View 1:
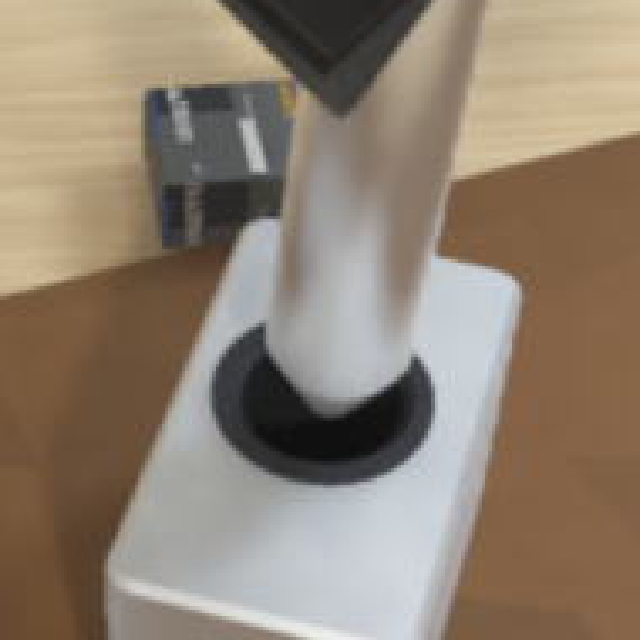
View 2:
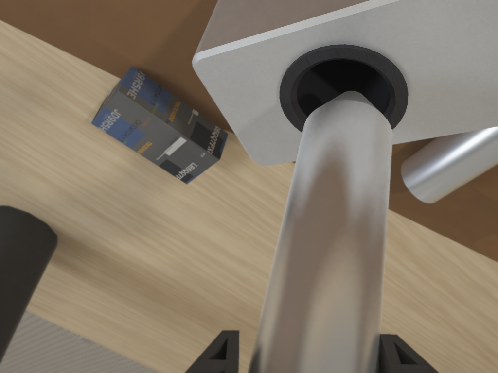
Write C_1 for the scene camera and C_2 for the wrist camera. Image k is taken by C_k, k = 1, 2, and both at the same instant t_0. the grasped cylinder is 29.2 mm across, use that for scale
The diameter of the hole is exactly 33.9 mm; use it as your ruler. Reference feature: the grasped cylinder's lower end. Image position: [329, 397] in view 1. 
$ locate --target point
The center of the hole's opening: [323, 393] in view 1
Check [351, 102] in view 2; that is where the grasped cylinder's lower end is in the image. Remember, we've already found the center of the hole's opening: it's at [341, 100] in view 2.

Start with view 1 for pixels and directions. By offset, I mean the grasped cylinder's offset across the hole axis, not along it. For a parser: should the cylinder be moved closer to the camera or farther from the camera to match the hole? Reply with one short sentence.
It should be moved farther from the camera.
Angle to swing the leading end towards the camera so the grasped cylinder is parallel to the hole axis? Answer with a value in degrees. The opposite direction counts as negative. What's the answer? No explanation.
0
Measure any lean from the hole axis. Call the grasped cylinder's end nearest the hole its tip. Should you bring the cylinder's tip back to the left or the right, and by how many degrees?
The right, 2°
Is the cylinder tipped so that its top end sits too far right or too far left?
right
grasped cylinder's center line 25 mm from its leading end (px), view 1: [344, 312]
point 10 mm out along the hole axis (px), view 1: [327, 360]
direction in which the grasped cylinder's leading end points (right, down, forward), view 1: [-0.10, 0.57, 0.81]
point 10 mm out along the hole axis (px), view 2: [339, 119]
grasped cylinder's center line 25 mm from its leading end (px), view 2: [344, 151]
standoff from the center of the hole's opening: 5 mm
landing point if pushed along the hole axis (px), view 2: [352, 93]
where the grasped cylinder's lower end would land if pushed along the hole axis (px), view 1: [328, 413]
